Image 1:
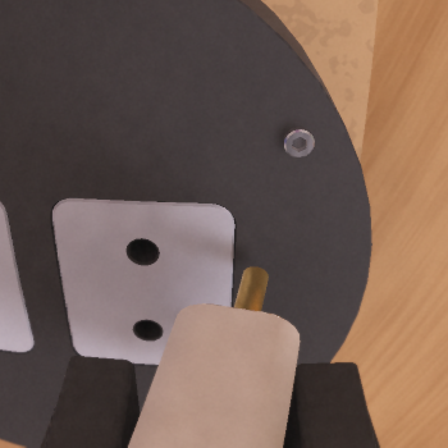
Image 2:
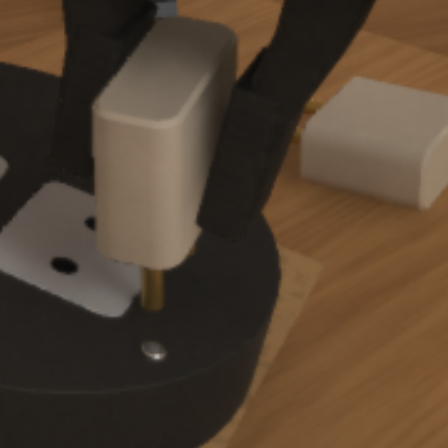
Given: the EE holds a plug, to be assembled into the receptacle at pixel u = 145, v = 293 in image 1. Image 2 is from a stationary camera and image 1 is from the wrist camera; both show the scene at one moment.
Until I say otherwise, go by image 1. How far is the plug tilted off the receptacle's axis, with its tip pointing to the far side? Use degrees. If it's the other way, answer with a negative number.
-8

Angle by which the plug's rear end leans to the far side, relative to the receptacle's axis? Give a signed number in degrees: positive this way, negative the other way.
8

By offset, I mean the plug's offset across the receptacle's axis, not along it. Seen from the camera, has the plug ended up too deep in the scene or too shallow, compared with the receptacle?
Too deep

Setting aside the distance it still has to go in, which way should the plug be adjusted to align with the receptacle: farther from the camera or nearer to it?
Nearer

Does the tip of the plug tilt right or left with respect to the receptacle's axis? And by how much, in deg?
11° right

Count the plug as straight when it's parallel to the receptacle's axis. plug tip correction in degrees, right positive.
-11

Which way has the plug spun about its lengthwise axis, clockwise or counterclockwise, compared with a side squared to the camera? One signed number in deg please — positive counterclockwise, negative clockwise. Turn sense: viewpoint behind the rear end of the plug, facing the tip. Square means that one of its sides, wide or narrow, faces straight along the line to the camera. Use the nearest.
6

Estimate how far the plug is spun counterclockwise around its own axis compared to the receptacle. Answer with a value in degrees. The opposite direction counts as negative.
0

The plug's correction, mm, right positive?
-19.8 mm
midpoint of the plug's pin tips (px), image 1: (253, 309)
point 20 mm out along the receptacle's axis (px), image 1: (130, 373)
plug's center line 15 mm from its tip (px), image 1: (237, 375)
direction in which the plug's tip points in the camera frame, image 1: [0.22, -0.46, 0.86]
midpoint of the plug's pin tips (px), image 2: (168, 278)
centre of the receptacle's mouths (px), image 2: (81, 244)
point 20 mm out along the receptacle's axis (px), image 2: (102, 162)
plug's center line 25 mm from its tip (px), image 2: (167, 175)
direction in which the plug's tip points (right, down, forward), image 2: [0.04, 0.92, 0.38]
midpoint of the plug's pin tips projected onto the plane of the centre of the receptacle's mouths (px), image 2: (166, 285)
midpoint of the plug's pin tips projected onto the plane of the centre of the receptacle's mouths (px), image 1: (253, 303)

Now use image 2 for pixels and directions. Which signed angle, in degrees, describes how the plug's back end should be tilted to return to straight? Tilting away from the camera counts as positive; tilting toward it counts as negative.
+5°

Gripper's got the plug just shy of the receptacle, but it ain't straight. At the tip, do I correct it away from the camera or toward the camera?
Toward
